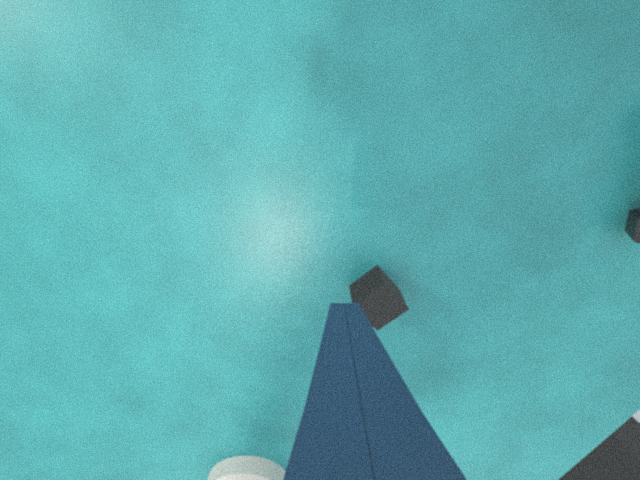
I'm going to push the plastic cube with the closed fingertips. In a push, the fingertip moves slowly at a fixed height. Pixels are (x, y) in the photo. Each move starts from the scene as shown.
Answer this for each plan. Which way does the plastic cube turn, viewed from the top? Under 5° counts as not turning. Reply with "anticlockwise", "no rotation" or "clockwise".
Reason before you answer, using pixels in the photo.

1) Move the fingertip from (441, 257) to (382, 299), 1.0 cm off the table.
Center of mass: (377, 296)
Looking along the push, its line passes 0.7 cm left of the center of mass.
Pushing on the left turns it clockwise.
Answer: clockwise

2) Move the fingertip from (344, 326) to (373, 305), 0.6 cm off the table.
Center of mass: (377, 296)
Looking along the push, its line passes 0.9 cm right of the center of mass.
Pushing on the right turns it counterclockwise.
Answer: anticlockwise

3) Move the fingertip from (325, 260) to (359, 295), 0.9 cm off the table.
Center of mass: (377, 296)
Looking along the push, its line passes 1.1 cm right of the center of mass.
Pushing on the right turns it counterclockwise.
Answer: anticlockwise

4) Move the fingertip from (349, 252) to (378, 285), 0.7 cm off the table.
Center of mass: (377, 296)
Looking along the push, its line passes 0.5 cm left of the center of mass.
Pushing on the left turns it clockwise.
Answer: clockwise

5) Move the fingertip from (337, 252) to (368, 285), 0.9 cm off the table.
Center of mass: (377, 296)
The line of the push goes through the center of mass.
That leaves almost no lever to turn it.
Answer: no rotation

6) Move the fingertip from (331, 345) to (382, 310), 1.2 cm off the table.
Center of mass: (377, 296)
Looking along the push, its line passes 1.3 cm right of the center of mass.
Pushing on the right turns it counterclockwise.
Answer: anticlockwise

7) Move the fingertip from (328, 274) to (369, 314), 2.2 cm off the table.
Center of mass: (377, 296)
Looking along the push, its line passes 1.2 cm right of the center of mass.
Pushing on the right turns it counterclockwise.
Answer: anticlockwise

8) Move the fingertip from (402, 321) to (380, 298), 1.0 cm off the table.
Center of mass: (377, 296)
The line of the push goes through the center of mass.
That leaves almost no lever to turn it.
Answer: no rotation
